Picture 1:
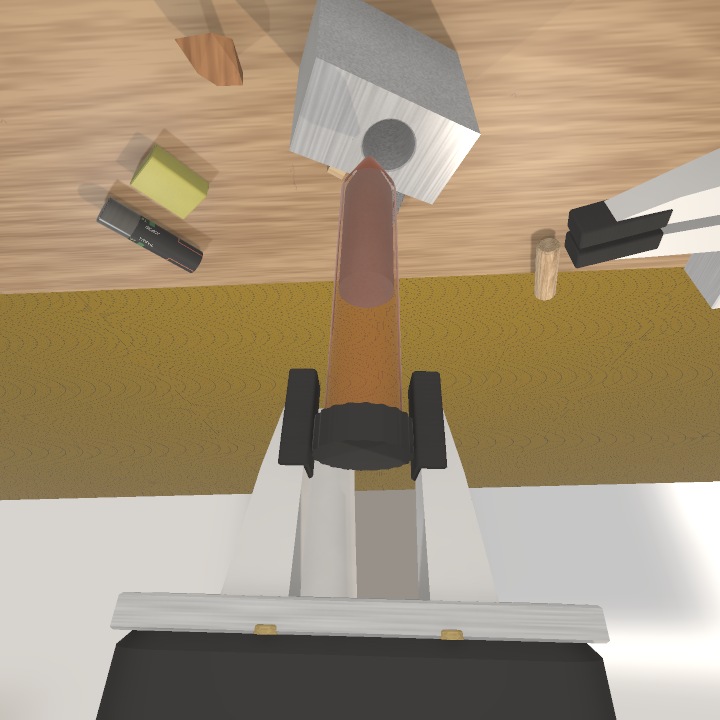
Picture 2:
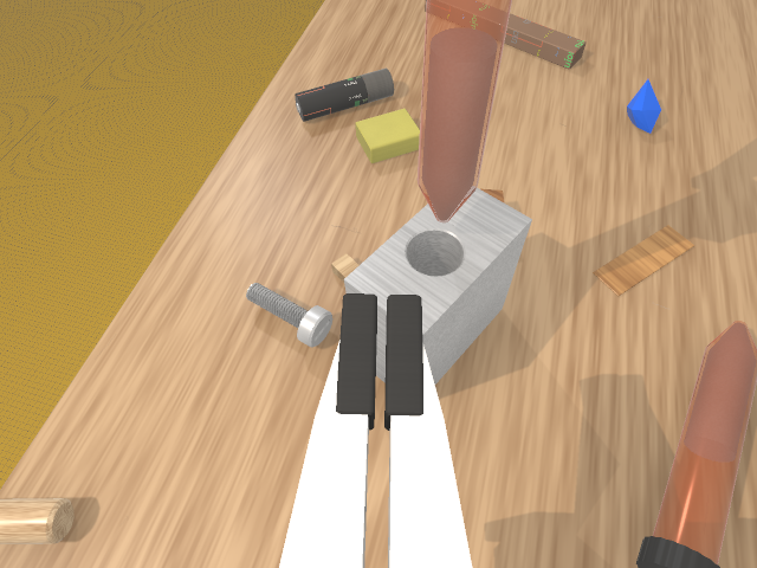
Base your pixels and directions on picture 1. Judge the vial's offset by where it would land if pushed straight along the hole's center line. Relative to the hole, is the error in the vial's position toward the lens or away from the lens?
Toward the lens

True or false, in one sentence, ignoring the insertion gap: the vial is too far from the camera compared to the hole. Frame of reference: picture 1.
False, it is not too far from the camera.

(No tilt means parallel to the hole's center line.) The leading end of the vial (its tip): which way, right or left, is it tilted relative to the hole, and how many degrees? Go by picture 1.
Right, 2°

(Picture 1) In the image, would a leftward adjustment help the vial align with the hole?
No

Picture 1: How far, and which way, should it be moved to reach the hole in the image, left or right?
8.1 mm right
